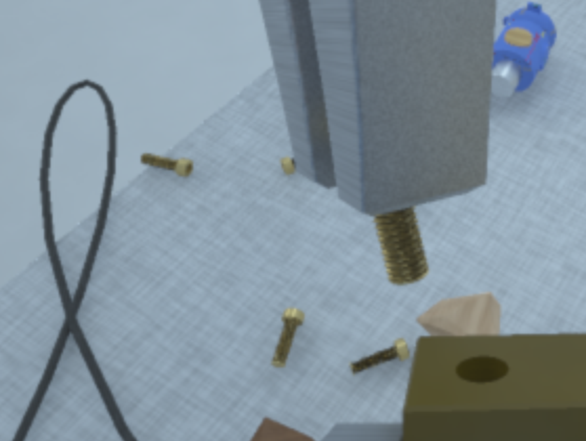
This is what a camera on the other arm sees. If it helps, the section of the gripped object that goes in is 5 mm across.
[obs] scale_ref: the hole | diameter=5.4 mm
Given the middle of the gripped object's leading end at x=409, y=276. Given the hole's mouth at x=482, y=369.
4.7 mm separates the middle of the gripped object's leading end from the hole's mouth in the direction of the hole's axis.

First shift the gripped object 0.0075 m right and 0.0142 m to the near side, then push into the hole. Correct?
Not yet. Tilt the gripped object's rear end 11° right and 3° to the far side, pivoting on its leading end. Then make that move, and push it straight in.
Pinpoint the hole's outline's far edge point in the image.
x=480, y=356
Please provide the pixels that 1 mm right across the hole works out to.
10.0
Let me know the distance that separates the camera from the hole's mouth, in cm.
7.2 cm
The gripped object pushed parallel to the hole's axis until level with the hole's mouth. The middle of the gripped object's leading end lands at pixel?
x=410, y=313
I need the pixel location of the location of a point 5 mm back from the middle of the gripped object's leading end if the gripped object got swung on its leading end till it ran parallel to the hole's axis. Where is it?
x=407, y=235
